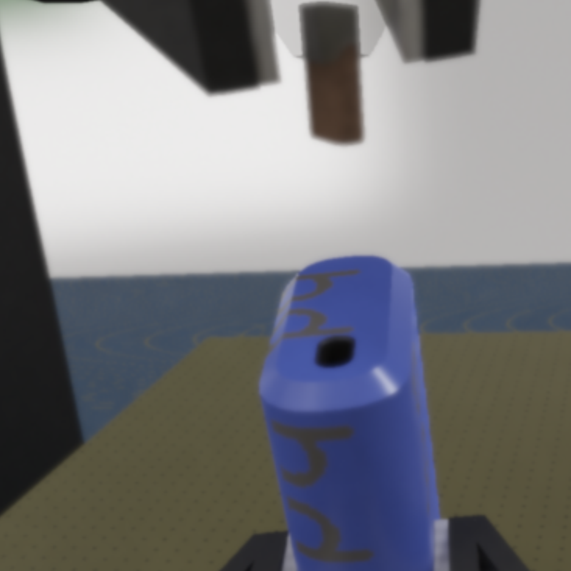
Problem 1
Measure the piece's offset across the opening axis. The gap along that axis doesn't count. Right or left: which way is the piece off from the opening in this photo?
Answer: It's off to the right.

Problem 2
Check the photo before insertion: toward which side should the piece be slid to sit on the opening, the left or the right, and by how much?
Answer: The left, 2.4 mm

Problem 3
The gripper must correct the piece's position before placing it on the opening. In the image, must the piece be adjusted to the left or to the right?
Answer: To the left

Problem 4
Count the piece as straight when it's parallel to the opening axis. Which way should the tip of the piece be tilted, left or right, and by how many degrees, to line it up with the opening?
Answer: Right, 5 degrees

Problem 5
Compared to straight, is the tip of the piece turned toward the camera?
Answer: Yes

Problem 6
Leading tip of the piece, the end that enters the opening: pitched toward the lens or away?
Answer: Toward the lens

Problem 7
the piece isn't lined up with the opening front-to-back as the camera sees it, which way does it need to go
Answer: back, away from the camera

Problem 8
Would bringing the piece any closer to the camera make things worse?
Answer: Yes
